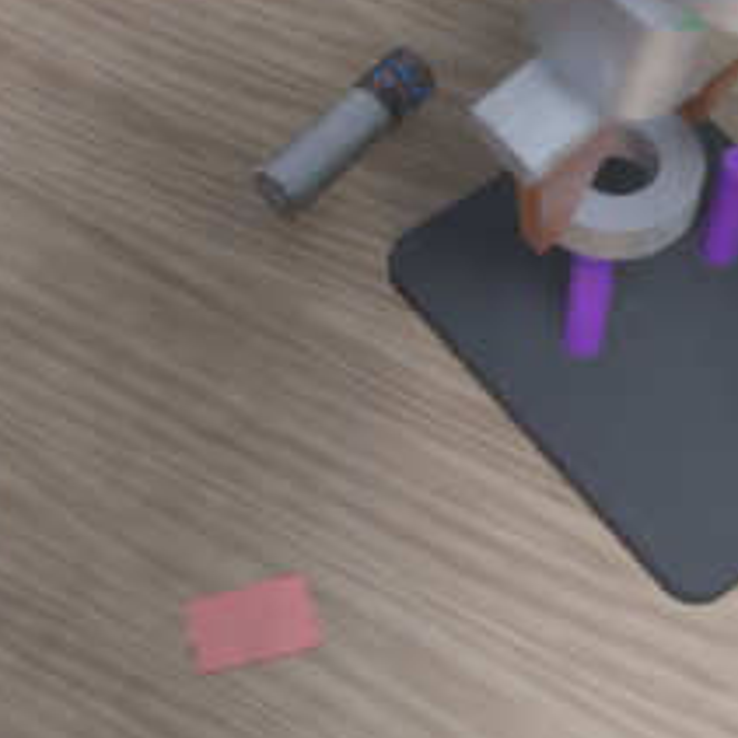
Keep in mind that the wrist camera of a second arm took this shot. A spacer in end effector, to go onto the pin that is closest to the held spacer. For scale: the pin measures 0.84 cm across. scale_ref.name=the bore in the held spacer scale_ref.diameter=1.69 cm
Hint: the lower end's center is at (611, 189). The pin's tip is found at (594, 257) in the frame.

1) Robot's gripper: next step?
It's lined up and straight, so push it straight on.
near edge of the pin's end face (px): (591, 273)
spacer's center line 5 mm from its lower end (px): (613, 173)
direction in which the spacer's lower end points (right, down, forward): [0.02, 0.50, 0.86]
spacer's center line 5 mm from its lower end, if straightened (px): (613, 173)
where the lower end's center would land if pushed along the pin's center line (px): (601, 253)
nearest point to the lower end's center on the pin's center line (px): (604, 193)
